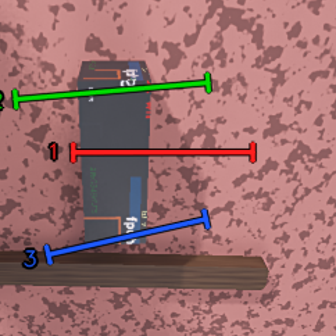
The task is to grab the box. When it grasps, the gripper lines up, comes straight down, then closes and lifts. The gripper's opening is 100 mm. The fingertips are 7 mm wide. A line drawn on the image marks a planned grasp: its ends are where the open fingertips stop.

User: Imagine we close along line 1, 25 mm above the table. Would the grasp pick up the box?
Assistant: Yes.
